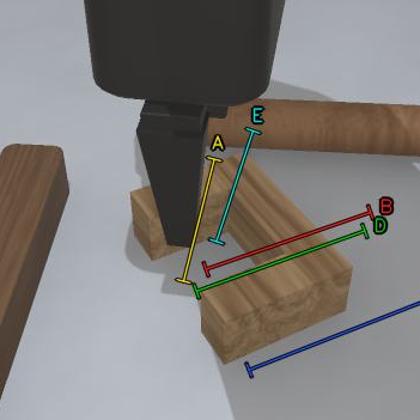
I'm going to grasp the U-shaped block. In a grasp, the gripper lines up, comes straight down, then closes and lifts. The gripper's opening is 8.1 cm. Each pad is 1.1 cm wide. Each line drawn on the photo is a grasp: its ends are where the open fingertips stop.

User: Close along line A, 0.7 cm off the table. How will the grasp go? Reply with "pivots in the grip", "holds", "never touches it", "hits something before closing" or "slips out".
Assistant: holds
